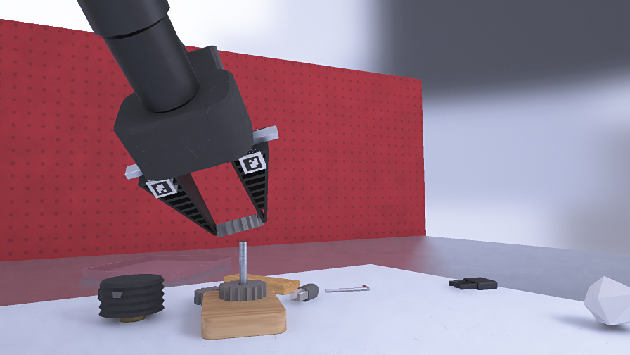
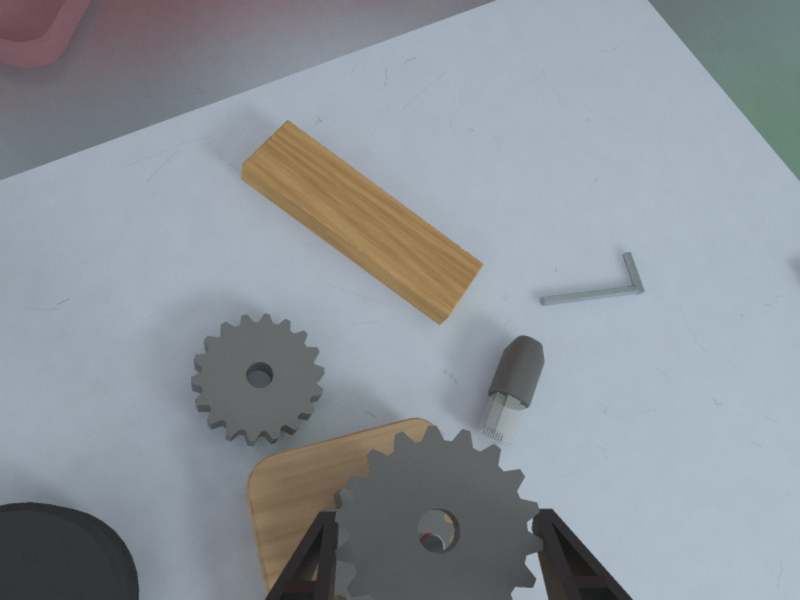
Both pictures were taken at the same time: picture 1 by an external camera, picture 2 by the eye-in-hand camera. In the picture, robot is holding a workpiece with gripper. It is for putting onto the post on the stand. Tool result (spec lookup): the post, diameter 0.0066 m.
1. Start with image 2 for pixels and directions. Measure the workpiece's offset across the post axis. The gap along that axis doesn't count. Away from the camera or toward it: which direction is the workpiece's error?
Toward the camera.

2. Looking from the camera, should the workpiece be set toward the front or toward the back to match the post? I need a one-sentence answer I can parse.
It should be set toward the back.

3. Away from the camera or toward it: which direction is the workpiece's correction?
Away from the camera.

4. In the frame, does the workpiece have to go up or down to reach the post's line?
It has to go down in the frame.

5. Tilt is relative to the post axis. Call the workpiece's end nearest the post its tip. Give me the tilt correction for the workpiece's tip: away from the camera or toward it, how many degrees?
Toward the camera, 14°
